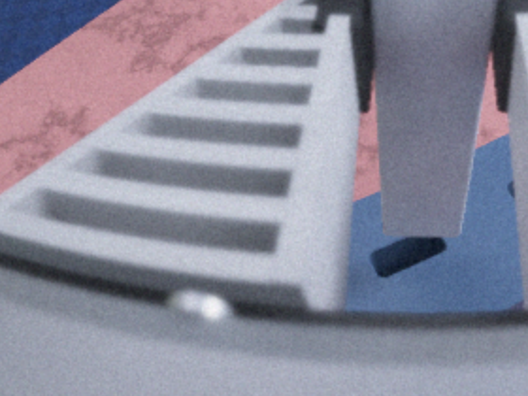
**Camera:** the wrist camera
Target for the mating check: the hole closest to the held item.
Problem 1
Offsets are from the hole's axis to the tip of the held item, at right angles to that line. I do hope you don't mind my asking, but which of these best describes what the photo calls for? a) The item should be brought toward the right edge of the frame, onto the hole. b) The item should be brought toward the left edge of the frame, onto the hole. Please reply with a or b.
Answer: b
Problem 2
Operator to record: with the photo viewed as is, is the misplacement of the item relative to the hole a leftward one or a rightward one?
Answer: Rightward
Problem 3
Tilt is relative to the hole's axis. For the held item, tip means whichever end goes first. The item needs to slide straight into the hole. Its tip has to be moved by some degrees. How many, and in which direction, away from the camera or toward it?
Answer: 5 degrees, toward the camera.
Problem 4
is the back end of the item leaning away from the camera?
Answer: no
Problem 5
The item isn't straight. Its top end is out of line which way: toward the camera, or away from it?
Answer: toward
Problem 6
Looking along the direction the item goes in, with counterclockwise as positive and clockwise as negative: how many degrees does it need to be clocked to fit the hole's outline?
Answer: 28°
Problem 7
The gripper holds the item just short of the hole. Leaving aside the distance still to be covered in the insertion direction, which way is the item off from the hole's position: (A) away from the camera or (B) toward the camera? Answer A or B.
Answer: B
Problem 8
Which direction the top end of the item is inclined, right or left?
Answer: It is inclined to the right.
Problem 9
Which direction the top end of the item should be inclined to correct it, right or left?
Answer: It should be inclined to the left.
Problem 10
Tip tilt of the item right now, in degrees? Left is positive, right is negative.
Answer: +3°
